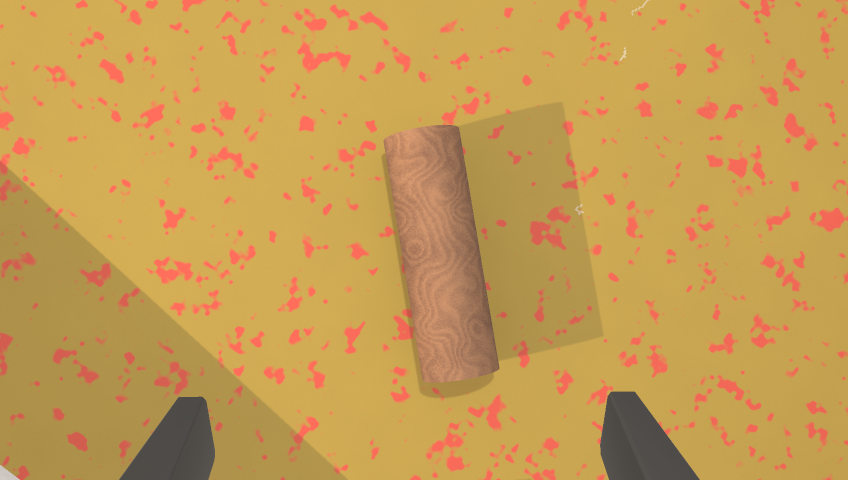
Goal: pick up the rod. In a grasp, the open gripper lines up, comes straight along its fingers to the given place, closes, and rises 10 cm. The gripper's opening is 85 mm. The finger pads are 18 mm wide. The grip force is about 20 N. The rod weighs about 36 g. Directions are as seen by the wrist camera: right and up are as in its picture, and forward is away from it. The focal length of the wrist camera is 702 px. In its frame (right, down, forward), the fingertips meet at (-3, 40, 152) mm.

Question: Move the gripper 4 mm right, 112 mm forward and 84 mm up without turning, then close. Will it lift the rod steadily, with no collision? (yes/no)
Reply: yes
